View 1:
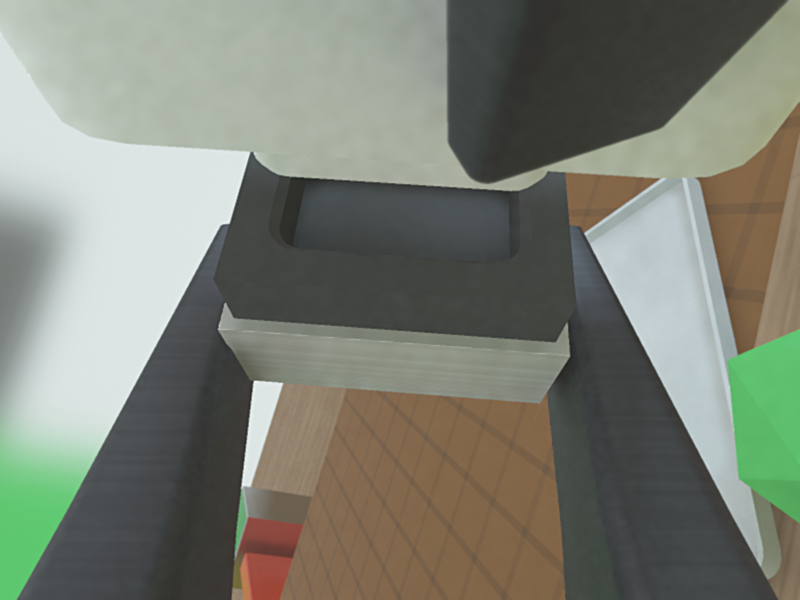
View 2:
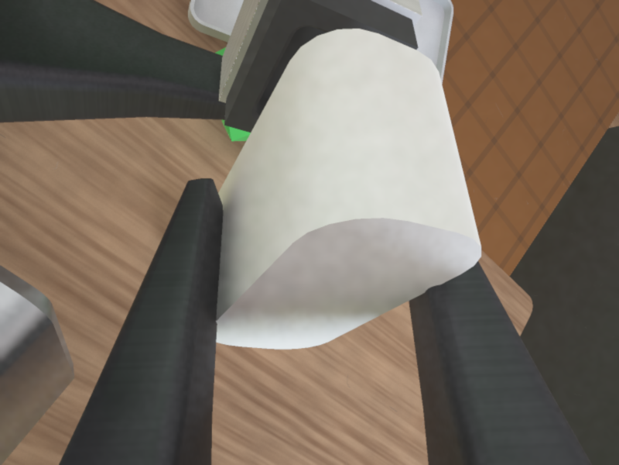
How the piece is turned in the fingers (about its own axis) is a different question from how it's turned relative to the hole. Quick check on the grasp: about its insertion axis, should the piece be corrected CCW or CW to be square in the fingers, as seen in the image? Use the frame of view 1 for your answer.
CCW
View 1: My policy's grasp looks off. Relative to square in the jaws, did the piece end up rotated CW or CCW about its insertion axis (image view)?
CW
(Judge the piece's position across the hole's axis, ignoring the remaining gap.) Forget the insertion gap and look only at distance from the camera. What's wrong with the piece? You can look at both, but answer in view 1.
Too close to the camera.
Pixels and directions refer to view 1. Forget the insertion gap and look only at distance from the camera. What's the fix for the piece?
Move it away from the camera.
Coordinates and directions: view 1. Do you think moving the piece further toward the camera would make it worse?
Yes
